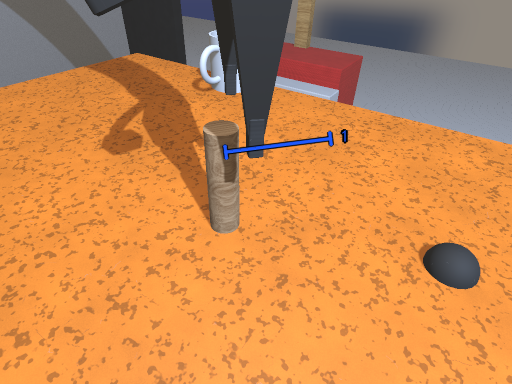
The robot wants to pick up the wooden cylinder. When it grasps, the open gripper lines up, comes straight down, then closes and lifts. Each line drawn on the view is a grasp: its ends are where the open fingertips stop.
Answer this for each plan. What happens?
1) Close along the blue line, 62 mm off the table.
A finger hits the wooden cylinder on the way in.
